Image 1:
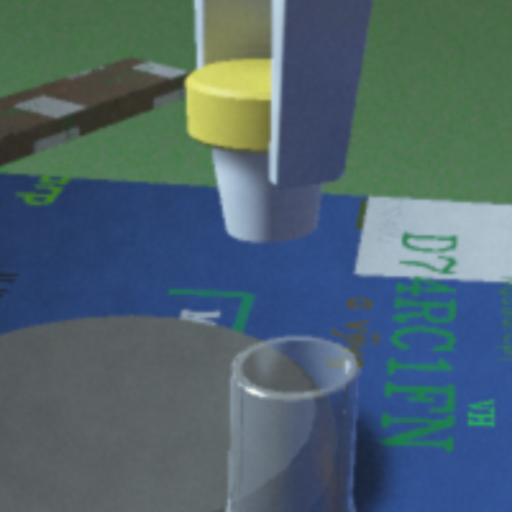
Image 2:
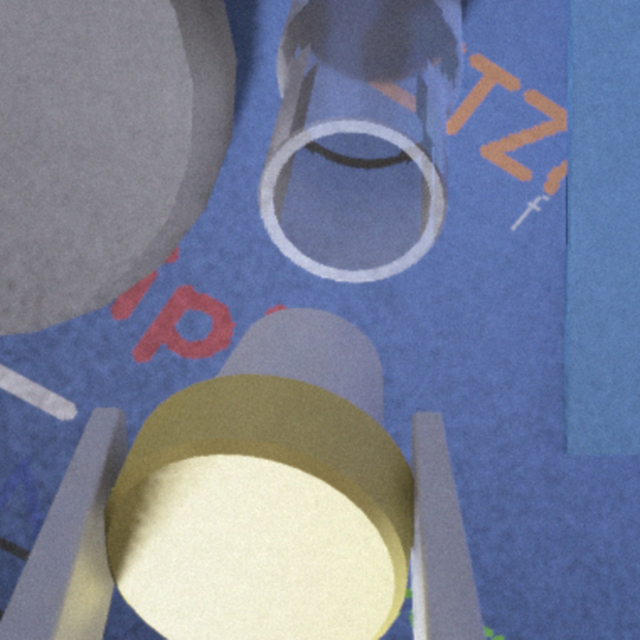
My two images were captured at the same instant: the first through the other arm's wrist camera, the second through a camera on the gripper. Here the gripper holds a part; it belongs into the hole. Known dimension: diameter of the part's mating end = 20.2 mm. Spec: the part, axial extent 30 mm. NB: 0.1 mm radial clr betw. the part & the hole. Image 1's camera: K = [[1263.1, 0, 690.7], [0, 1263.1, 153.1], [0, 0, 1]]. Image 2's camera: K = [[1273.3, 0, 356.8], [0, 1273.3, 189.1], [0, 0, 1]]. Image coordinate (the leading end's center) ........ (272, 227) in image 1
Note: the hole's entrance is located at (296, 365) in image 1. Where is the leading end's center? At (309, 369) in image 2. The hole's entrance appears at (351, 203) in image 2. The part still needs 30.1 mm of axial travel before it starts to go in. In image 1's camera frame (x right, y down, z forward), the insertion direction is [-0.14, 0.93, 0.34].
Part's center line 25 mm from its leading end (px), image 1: (269, 100)
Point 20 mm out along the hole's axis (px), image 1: (299, 275)
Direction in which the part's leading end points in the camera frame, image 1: [-0.07, 0.96, 0.29]
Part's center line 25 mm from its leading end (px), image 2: (260, 530)
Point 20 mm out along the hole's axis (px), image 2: (341, 286)
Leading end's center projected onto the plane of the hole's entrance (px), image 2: (330, 232)
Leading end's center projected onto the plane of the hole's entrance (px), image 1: (268, 364)
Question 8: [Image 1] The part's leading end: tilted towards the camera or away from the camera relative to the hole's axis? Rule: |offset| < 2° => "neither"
Towards
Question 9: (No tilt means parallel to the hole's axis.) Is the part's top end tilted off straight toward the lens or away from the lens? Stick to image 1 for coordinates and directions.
Away from the lens, 4 degrees.
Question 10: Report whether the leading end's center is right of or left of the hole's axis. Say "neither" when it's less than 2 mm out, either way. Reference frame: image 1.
Left
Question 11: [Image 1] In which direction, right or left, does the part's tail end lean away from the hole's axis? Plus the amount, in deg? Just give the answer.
Left, 3°
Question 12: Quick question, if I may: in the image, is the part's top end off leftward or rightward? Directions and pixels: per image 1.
It is off 3° leftward.
